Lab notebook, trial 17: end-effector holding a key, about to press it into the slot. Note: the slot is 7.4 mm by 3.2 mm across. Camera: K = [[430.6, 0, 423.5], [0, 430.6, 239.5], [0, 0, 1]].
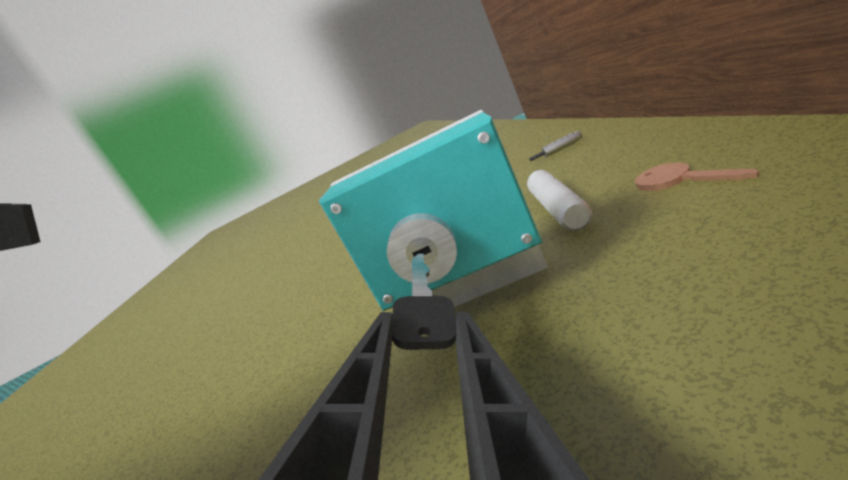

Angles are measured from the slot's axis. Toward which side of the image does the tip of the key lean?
Left

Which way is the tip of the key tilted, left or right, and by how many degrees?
Left, 2 degrees

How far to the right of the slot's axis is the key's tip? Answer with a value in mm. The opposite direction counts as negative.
-0.4

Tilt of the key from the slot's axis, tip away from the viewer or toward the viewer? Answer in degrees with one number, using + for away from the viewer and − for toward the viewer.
-15

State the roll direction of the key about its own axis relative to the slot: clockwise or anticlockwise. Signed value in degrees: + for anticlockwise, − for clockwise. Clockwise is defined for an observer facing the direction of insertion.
-26

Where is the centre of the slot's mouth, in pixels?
(421, 252)

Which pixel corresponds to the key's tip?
(420, 256)

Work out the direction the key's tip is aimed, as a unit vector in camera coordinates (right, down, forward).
[-0.03, -0.58, 0.82]

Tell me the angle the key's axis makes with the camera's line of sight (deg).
37

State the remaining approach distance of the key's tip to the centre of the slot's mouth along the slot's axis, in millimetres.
6.8 mm

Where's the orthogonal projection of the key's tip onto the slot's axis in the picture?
(421, 259)

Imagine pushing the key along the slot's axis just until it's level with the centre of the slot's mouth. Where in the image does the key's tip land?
(420, 250)

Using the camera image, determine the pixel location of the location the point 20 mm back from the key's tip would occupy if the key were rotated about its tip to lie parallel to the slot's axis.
(420, 279)

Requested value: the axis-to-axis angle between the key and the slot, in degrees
15
